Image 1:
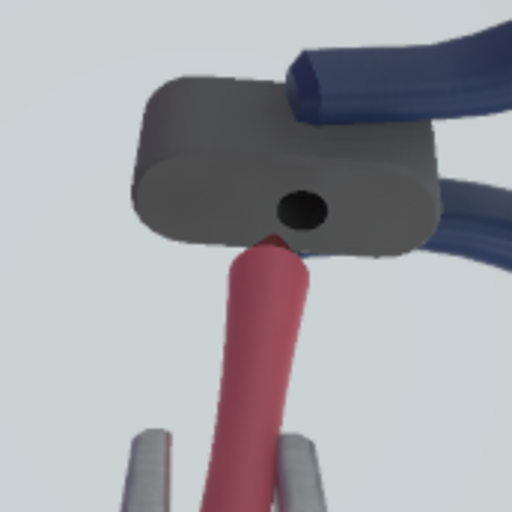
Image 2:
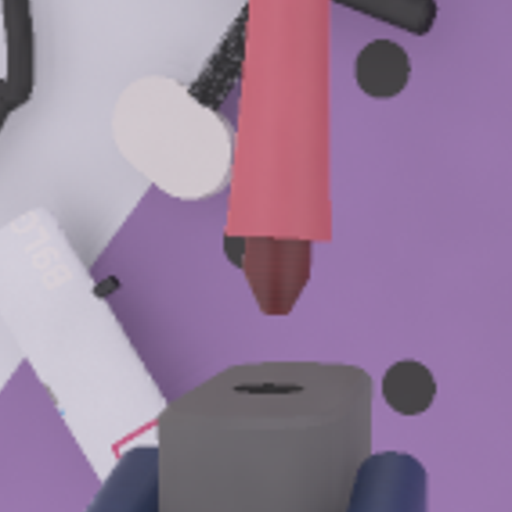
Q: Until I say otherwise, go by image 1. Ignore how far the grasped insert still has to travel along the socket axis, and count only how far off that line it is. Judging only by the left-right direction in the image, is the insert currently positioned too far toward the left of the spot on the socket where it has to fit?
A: Yes
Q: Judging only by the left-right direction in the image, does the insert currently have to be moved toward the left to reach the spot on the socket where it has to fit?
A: No
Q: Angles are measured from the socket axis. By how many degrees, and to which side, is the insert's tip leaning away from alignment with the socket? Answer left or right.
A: 3 degrees, right
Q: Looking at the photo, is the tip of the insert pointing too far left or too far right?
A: It's pointing too far right.
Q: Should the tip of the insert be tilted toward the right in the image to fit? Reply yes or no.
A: no
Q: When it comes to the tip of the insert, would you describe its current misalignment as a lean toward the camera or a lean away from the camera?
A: Away
